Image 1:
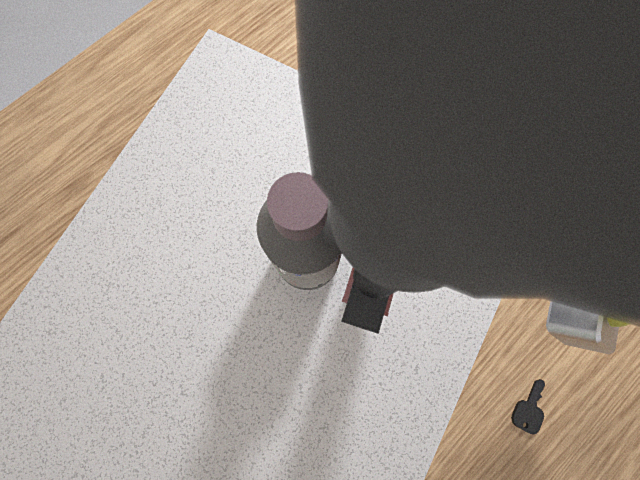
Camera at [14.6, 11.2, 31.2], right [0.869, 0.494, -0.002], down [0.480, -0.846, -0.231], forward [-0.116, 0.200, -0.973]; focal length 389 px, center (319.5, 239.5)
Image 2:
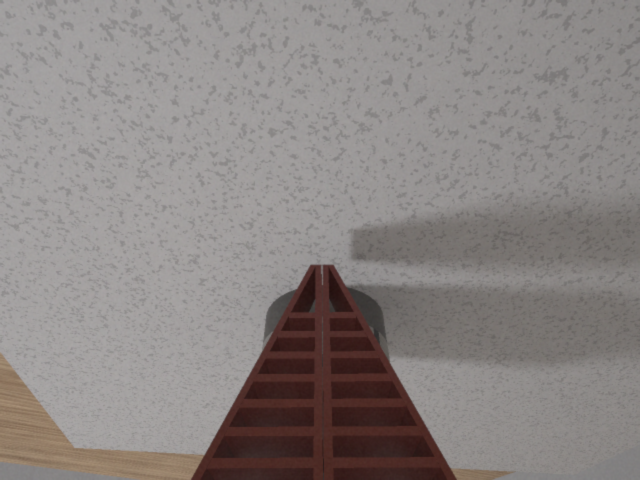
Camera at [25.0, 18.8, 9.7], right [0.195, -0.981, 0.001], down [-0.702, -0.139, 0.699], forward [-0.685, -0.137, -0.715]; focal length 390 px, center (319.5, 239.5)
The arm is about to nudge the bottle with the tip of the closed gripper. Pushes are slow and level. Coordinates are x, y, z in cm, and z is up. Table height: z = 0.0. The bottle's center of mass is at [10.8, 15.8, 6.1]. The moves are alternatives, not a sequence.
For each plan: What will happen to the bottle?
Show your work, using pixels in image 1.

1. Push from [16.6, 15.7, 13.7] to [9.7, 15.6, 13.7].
Center of mass: [304, 241]
Path: [406, 266] to [276, 197]
The push is 13.7 cm up, and the edge of the base is 2.6 cm past the center of mass.
Tipping takes table friction over about 0.2, and most tables have more.
Answer: It starts to tip over.

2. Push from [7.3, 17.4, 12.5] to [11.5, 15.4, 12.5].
Center of mass: [304, 241]
Path: [258, 154] to [308, 226]
The push is 12.5 cm up, and the edge of the base is 2.6 cm past the center of mass.
Tipping takes table friction over about 0.2, and most tables have more.
Answer: It starts to tip over.
